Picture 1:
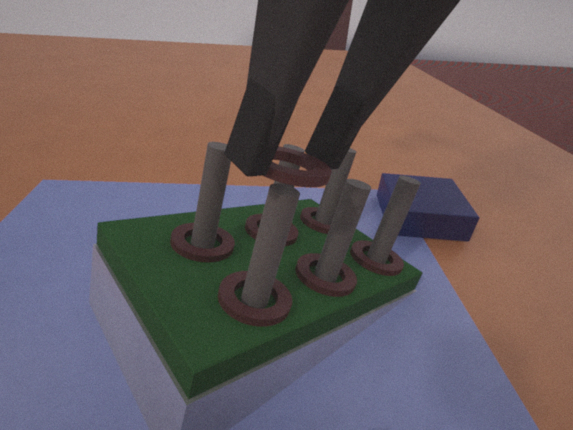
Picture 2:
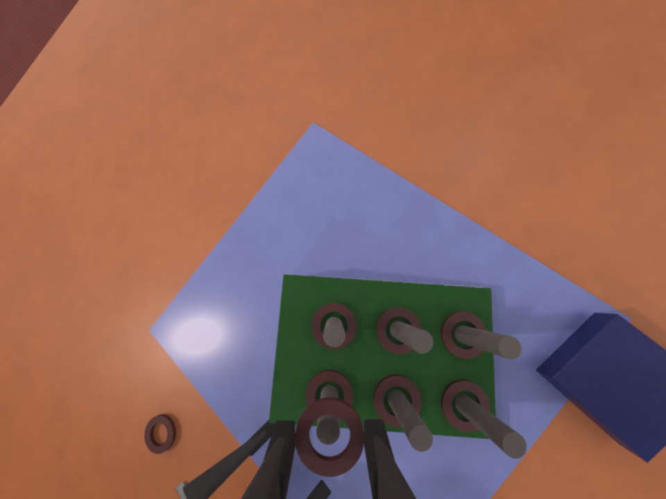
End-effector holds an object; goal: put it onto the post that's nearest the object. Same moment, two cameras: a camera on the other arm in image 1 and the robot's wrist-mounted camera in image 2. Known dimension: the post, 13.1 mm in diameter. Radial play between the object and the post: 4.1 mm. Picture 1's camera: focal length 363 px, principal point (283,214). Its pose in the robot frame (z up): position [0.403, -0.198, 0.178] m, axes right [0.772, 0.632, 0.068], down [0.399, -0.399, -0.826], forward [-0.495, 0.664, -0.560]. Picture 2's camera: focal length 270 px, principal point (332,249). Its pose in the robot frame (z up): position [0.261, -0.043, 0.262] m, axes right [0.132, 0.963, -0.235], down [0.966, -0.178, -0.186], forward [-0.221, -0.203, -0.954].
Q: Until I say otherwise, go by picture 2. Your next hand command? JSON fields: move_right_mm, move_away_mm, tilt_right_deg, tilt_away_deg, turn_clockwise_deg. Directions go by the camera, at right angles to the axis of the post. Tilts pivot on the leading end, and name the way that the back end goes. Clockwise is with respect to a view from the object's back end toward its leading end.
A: {"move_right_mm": -0.9, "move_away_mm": 2.6, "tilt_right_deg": 0, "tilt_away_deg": 0, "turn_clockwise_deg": 0}
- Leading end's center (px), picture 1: (287,169)
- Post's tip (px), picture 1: (284,190)
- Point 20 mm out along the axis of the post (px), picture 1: (297,143)
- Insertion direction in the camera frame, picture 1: [-0.25, 0.88, 0.41]
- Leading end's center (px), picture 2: (329,433)
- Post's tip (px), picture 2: (328,431)
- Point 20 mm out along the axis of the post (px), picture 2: (327,451)
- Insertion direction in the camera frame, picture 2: [0.00, 0.18, 0.98]
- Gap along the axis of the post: 8.0 mm
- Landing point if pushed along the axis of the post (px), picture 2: (329,426)
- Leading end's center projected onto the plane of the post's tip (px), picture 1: (282,187)
